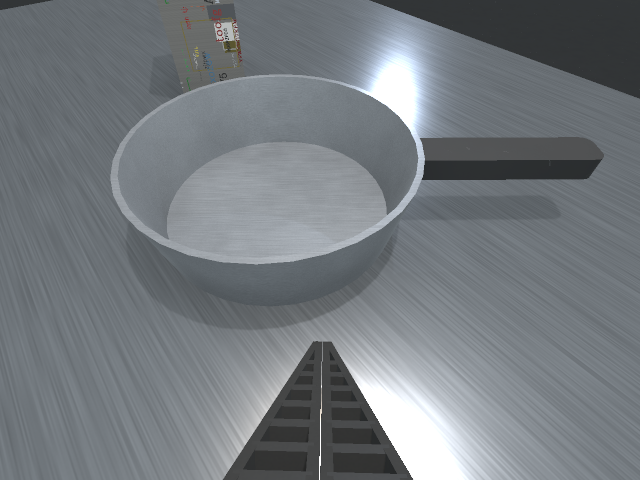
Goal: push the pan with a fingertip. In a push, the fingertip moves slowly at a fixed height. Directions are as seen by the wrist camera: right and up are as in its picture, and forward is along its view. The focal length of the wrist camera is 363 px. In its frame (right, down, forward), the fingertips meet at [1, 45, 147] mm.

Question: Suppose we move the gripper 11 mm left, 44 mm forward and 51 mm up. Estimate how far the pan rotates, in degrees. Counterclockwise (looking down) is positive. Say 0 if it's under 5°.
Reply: 0

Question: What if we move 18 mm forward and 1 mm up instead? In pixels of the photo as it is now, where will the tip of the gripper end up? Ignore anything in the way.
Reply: [321, 335]

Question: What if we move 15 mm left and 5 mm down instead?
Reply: [286, 362]

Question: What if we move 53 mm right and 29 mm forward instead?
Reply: [430, 332]

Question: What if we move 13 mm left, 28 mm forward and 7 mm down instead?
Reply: [293, 347]

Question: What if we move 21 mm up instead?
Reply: [322, 299]

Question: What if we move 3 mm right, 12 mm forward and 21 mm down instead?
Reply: [329, 390]

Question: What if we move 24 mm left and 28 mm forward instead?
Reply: [272, 332]
